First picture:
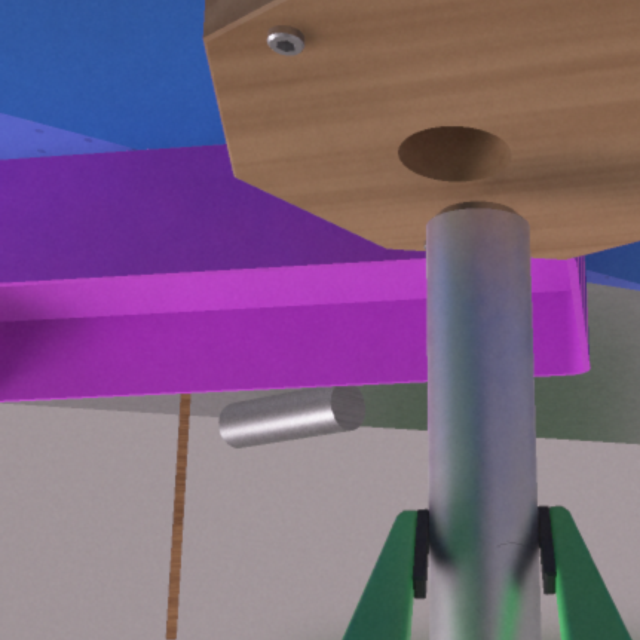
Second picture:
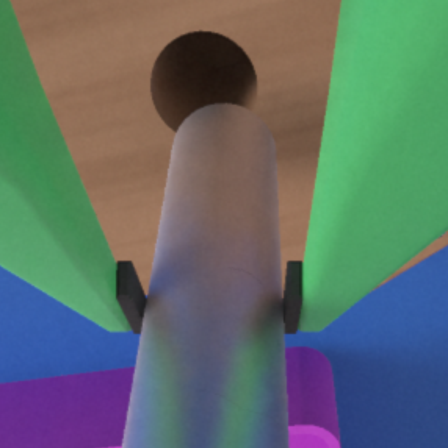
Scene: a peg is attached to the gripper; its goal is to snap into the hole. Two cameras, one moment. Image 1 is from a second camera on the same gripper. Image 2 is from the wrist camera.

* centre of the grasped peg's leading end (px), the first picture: (477, 216)
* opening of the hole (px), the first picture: (455, 155)
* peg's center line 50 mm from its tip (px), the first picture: (483, 519)
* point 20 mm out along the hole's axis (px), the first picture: (456, 275)
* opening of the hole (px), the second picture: (204, 88)
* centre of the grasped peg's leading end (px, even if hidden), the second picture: (224, 150)
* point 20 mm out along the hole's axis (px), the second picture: (197, 127)
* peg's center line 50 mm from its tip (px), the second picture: (214, 310)
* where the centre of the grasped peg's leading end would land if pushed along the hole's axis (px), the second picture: (225, 137)
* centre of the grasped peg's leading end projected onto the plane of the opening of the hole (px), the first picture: (477, 179)
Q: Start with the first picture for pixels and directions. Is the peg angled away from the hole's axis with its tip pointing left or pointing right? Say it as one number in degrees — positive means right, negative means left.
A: 0
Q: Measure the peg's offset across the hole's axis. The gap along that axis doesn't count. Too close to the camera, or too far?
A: Too far.
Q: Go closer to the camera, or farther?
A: Closer.
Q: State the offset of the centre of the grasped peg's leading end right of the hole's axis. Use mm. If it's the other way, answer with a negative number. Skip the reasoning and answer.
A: 3.6
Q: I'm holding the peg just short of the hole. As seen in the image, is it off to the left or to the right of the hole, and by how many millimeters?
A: To the right, 3.6 mm
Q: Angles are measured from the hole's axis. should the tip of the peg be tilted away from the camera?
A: yes
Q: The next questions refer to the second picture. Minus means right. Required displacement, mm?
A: 4.7 mm
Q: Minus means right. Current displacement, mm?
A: -4.7 mm
